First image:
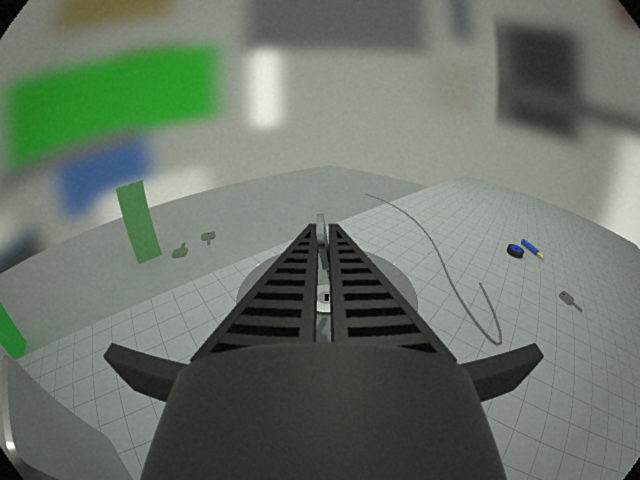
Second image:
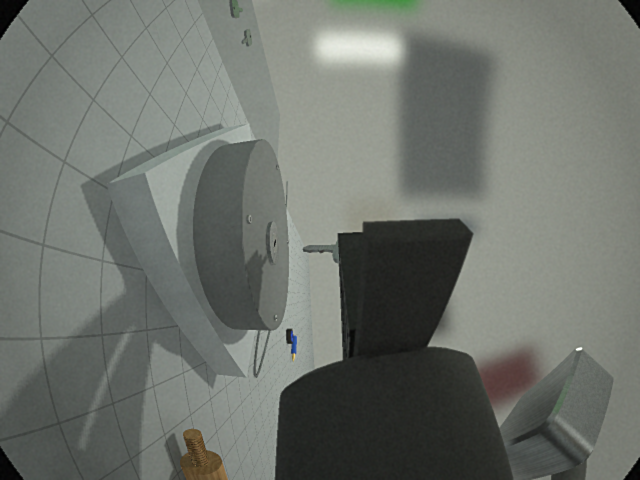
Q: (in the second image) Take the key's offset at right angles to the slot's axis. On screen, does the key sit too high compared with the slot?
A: No
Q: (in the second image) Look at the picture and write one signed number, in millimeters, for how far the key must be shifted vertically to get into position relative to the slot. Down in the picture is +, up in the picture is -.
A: -4.8 mm
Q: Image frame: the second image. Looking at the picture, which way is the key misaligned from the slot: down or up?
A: Down
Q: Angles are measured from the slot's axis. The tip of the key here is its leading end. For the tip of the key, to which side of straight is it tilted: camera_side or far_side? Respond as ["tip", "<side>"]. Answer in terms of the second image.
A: ["tip", "far_side"]
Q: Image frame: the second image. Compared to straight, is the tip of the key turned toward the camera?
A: No
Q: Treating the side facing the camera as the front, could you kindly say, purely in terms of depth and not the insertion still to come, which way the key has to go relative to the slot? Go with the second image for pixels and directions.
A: Toward the back
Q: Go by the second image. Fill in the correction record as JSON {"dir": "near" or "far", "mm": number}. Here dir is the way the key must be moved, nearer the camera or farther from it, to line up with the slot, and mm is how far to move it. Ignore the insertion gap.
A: {"dir": "far", "mm": 3.7}
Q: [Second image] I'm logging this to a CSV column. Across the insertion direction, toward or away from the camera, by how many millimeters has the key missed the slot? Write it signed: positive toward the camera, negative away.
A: 3.7
